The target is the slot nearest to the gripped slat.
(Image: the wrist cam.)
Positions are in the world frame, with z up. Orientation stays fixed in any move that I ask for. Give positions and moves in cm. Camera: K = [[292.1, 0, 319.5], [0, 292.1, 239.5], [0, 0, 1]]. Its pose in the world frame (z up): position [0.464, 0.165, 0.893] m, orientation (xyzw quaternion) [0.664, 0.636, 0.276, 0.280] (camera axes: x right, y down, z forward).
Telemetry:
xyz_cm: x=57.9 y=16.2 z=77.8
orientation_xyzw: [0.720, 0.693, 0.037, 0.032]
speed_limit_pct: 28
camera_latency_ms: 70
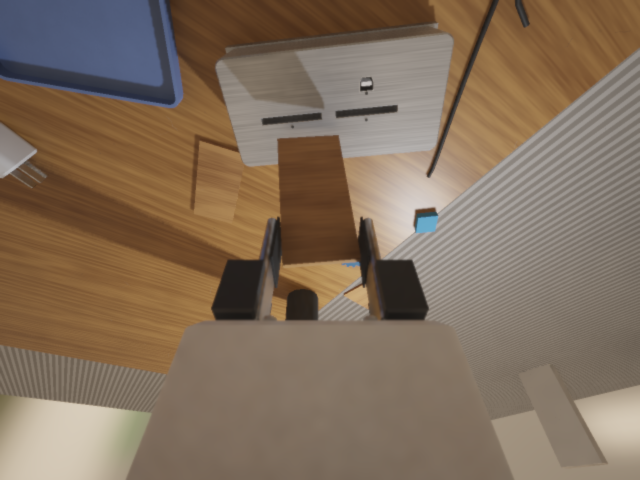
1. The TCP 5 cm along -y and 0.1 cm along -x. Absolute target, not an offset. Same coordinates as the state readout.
x=57.8 y=11.2 z=77.8
